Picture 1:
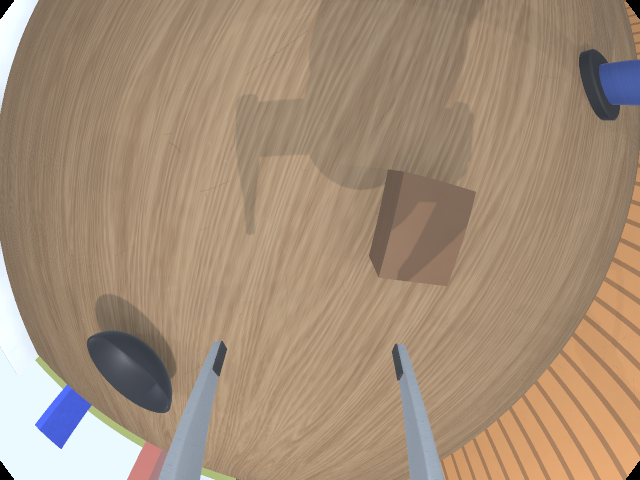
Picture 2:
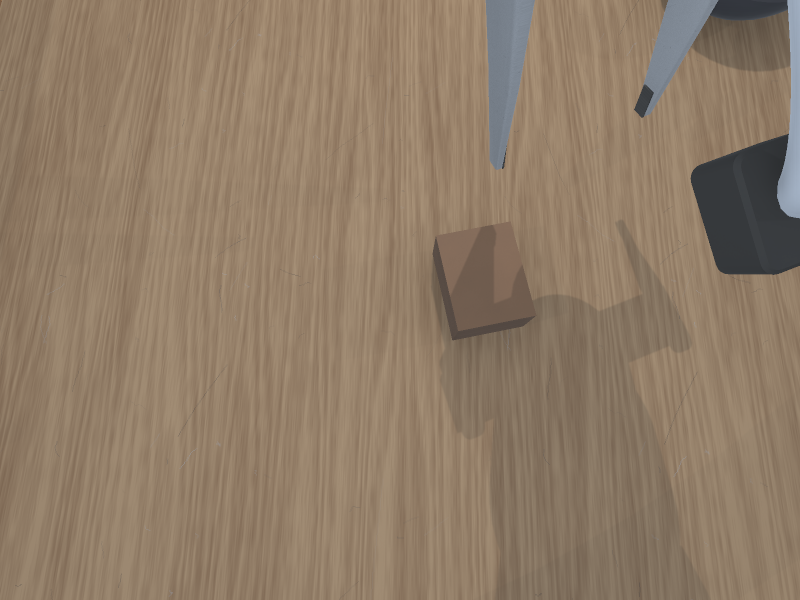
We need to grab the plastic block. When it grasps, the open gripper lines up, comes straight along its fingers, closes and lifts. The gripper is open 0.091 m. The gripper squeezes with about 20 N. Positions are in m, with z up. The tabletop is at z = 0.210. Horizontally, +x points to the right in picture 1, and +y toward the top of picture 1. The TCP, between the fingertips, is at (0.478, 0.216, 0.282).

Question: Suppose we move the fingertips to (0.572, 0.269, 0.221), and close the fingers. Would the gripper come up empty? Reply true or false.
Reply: true
